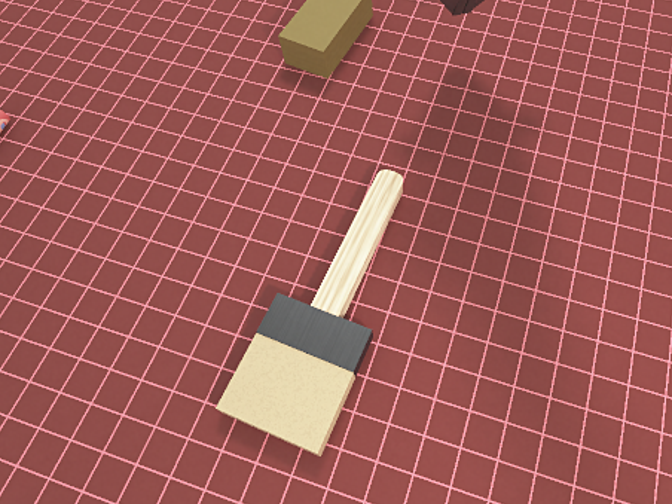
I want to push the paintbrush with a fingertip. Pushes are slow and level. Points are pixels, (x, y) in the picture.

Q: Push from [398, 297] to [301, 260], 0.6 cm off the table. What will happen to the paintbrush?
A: It slides, and turns counterclockwise by about 30° (seen from above).
